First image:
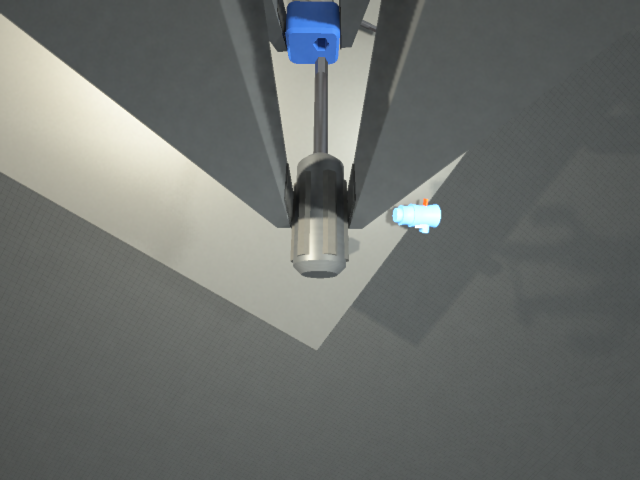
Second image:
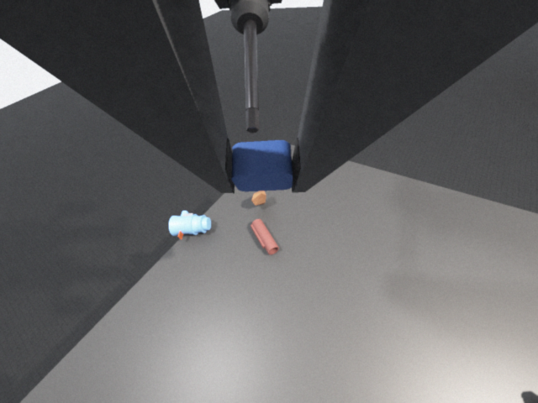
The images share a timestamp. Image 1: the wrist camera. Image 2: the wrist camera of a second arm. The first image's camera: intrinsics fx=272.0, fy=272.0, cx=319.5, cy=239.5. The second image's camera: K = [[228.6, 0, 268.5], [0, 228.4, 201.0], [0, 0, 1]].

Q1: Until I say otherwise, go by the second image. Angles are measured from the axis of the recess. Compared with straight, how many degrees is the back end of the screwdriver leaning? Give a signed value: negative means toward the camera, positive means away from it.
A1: -8.2°
